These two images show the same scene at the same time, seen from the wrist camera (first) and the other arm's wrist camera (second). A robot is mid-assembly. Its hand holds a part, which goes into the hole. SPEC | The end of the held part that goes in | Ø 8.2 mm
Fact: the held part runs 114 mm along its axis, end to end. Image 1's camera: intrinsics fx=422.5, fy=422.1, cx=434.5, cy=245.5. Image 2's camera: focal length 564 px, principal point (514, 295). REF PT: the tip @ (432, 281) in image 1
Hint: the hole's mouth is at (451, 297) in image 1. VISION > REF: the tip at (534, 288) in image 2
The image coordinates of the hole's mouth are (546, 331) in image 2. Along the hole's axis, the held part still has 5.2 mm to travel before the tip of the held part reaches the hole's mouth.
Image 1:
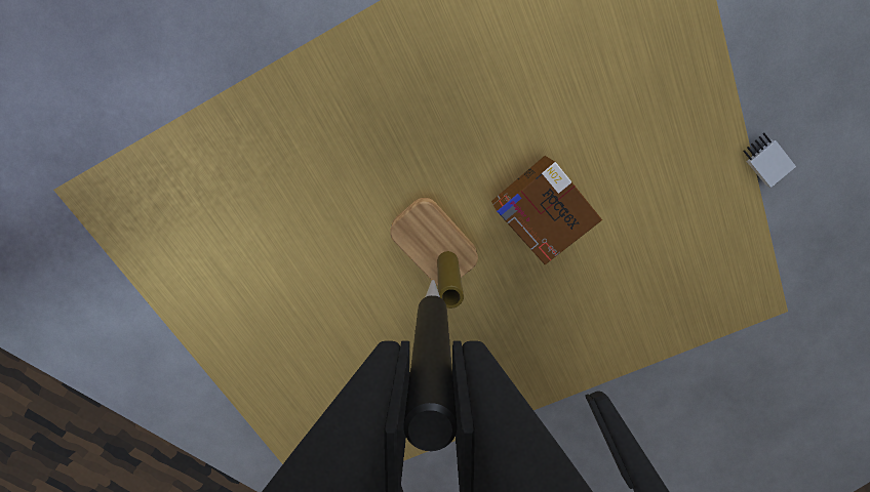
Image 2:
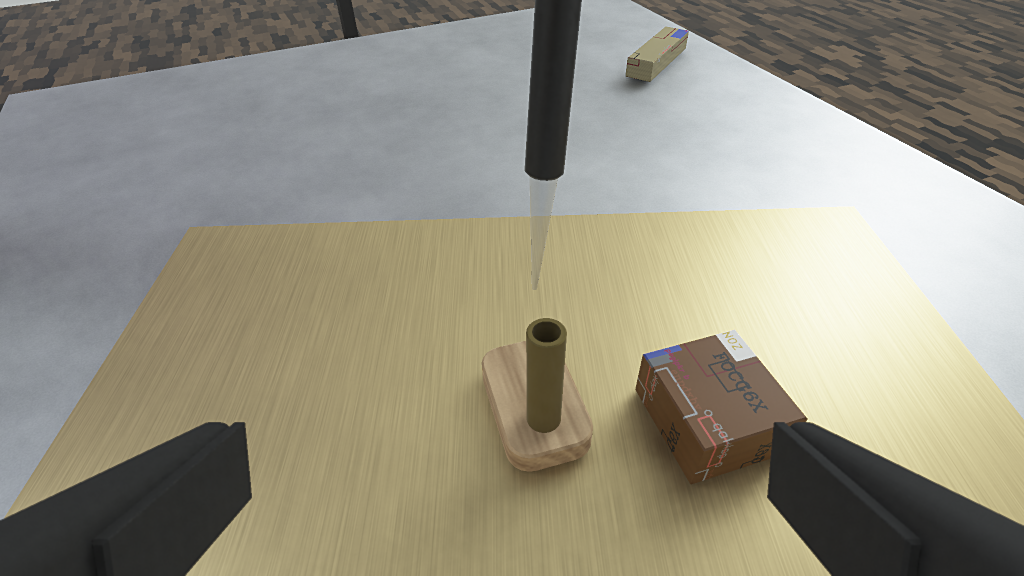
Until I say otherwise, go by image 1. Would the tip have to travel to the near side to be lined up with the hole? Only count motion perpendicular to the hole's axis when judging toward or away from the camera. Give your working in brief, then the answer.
Image 1: tip at (432, 281), hole at (451, 297)
Image 2: tip at (534, 288), hole at (546, 331)
Let g be the gap along the axis, d the offset away from image 1's camera, and s the offset to the right in image 1
s ≈ -8.2 mm
In image 1 it looks -8.1 mm out along the axis: 0.46 g + 0.88 d + 0.04 s = -8.1
In image 2 it looks 13.5 mm out along the axis: 0.67 g - 0.7 d - 0.23 s = 13.5
Solving: g = 5.2 mm, d = -11.6 mm
Answer: no

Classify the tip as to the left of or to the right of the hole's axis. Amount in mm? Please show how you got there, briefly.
Tip at (432, 281), hole at (451, 297)
Gap along the axis ≈ 5.2 mm
Pushed straight in, it lands at (432, 277)
Its miss has a component of 17.0 px left
Scale that way ≈ 2.07 px/mm
Offset = 17.0 / 2.07 = 8.2 mm
Answer: left, 8.2 mm

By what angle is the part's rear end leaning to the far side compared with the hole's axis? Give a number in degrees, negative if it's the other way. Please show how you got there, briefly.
If it were straight, the part would be seen about 25° from end-on
It's seen about 15° from end-on
Its rear end leans 25 - 15 = 10° to the near side, so its tip points to the far side
Answer: -10

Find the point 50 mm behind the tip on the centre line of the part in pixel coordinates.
(432, 319)

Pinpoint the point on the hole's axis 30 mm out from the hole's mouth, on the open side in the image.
(454, 330)

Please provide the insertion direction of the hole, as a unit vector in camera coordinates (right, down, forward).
[-0.01, -0.35, 0.94]

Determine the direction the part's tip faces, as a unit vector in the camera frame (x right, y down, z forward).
[0.00, -0.18, 0.98]

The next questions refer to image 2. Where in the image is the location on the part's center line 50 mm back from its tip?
(547, 133)

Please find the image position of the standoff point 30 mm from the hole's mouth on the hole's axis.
(548, 256)

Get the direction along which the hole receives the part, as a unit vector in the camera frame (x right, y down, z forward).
[0.02, 0.72, 0.69]

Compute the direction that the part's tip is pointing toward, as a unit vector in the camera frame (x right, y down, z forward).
[-0.05, 0.82, 0.57]

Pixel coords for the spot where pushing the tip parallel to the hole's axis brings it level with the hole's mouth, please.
(534, 300)

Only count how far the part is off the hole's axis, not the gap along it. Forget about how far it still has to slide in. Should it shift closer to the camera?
Yes

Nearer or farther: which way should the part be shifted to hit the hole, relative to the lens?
Nearer
